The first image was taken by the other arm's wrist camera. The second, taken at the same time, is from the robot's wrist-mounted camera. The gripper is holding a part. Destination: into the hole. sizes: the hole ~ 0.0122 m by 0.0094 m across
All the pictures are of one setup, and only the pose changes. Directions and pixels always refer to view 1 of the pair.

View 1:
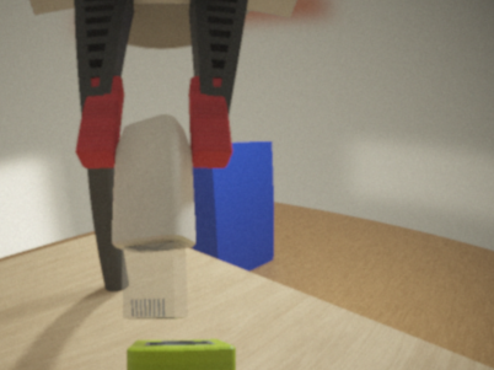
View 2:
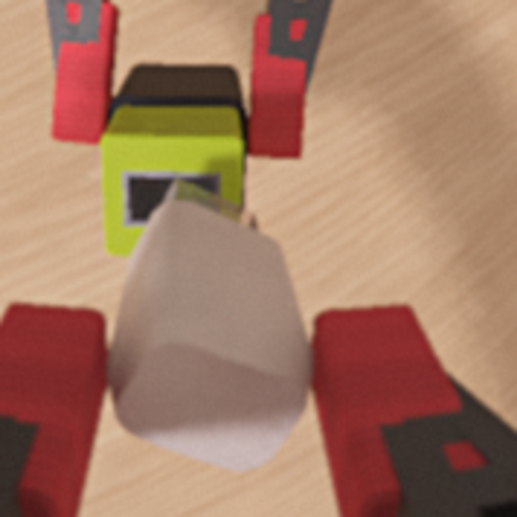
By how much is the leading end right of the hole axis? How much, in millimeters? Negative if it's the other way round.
-4.7

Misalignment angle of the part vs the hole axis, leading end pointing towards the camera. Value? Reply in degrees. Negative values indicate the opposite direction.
-2
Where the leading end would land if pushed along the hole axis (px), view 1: [155, 343]

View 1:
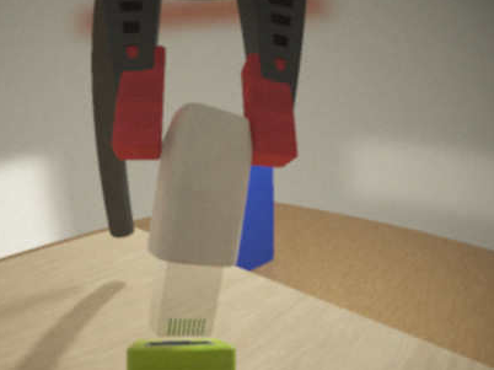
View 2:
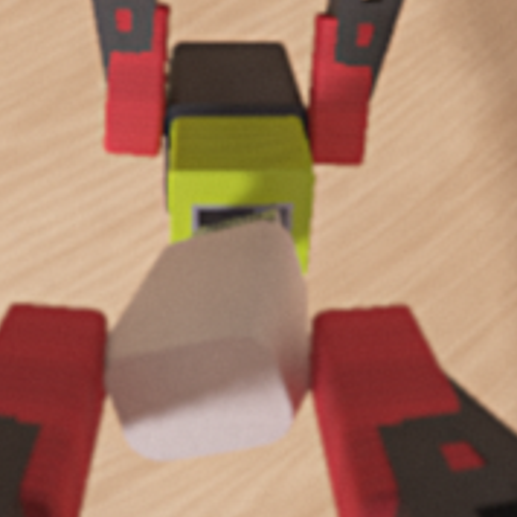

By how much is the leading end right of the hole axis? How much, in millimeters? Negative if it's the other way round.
0.1

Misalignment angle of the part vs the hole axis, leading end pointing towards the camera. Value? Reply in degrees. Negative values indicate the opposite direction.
-19
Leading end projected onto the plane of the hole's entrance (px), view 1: [179, 343]

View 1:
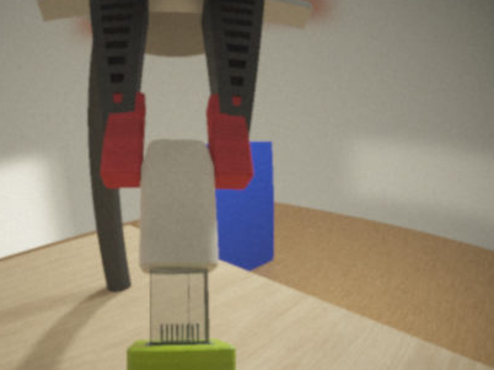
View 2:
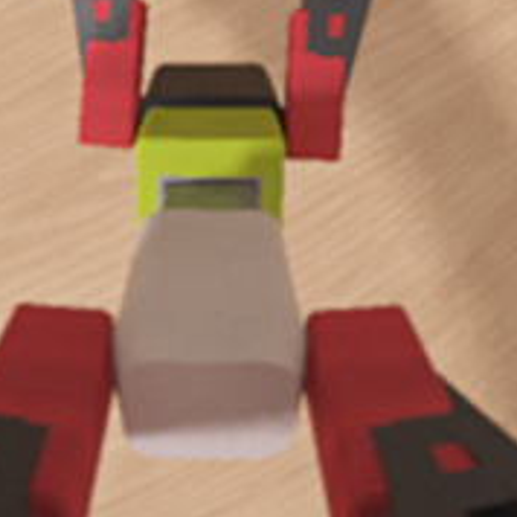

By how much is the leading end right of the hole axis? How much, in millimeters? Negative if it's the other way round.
0.0

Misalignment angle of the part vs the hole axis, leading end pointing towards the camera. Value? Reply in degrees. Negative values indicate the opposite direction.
0
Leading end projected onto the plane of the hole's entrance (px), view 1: [179, 343]

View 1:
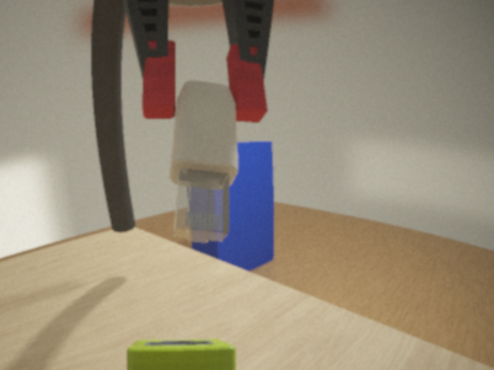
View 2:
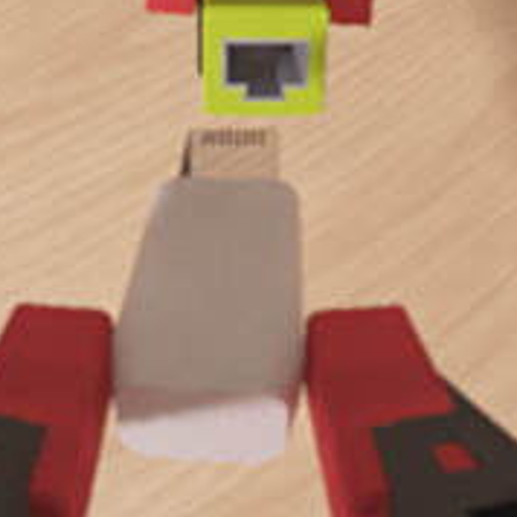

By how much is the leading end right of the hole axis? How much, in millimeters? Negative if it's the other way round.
4.9

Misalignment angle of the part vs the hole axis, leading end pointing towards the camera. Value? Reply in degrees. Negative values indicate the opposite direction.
3
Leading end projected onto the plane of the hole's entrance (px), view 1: [202, 341]

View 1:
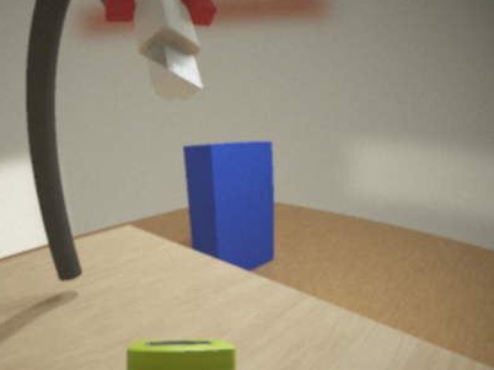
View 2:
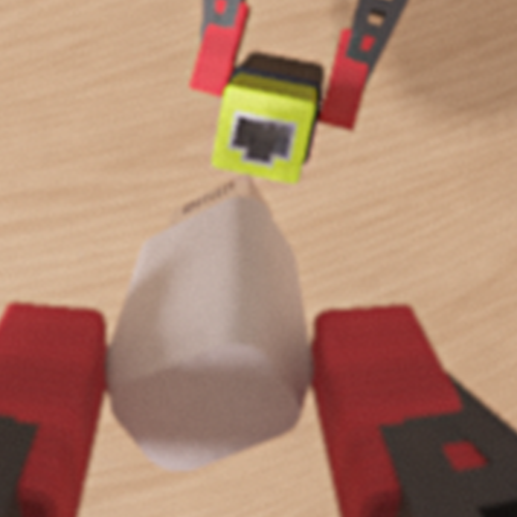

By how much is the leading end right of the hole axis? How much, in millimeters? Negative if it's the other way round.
0.3

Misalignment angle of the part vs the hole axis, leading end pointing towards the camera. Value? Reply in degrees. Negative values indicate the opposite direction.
-1
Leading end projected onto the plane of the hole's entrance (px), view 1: [180, 346]
